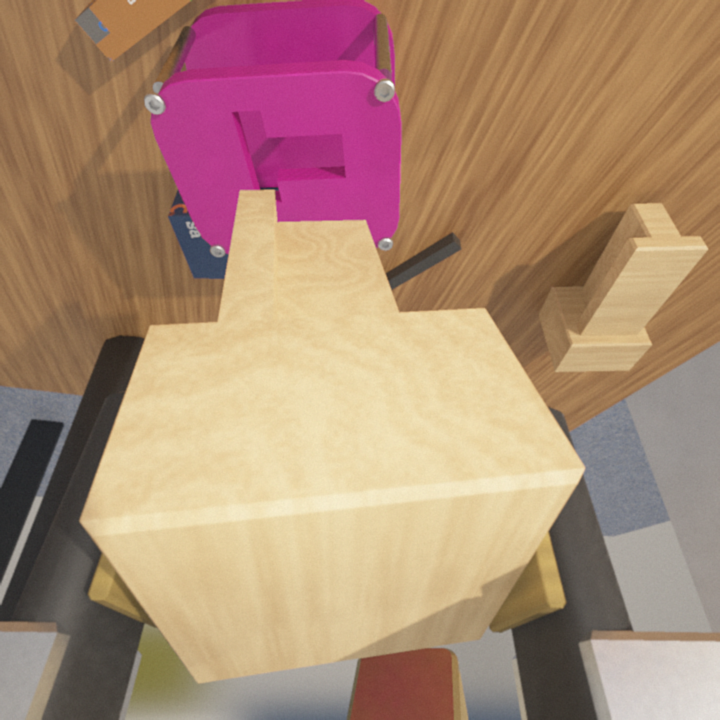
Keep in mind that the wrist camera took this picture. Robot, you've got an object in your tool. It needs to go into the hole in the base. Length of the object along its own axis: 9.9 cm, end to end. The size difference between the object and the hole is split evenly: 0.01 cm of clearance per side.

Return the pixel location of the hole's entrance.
(294, 159)

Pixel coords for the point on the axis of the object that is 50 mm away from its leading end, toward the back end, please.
(319, 355)

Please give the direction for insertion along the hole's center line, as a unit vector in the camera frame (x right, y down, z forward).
[0.00, -0.84, 0.55]

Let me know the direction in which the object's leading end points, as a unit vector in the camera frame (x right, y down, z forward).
[-0.14, -0.65, 0.75]

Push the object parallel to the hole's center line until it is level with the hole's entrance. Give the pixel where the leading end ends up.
(314, 162)

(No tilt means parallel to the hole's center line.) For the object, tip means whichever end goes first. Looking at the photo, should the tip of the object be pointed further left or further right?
It should be pointed further right.

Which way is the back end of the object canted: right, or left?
It's canted right.

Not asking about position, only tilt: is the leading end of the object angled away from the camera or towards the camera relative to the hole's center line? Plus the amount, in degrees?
Away, 17.1°

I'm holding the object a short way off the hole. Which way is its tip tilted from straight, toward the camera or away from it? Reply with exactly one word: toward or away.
away

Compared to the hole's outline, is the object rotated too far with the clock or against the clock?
with
